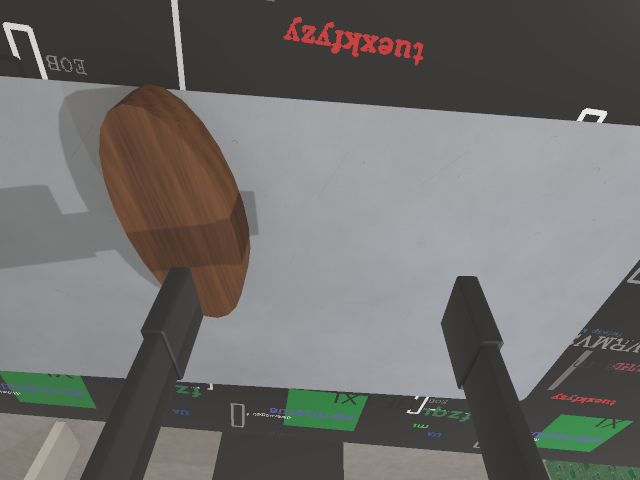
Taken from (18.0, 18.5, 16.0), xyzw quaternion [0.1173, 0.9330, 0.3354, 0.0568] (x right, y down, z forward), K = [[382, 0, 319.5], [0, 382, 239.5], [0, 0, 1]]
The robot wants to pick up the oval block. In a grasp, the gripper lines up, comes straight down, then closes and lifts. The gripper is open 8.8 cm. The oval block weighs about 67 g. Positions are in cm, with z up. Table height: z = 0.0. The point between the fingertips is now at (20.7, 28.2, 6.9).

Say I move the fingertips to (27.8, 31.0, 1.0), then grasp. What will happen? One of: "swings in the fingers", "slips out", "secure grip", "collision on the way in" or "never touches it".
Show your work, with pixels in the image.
Open fingertips: (133, 265) and (292, 270)
Their height above the table: 1.0 cm
Way in: clear.
The fingers overlap it by 1.3 cm from their tips.
Width at the pads: 4.8 cm
Once gripped, the pads press on it about 10° from head-on.
Weight: about 67 g
Center of mass: (187, 219), 3.4 cm horizontally from the middle of where it's gripped
The pads can hold that.
Answer: secure grip

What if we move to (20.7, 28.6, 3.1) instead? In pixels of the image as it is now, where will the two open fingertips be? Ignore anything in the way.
(225, 232) and (427, 238)

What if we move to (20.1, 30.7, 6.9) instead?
(241, 332) and (468, 339)
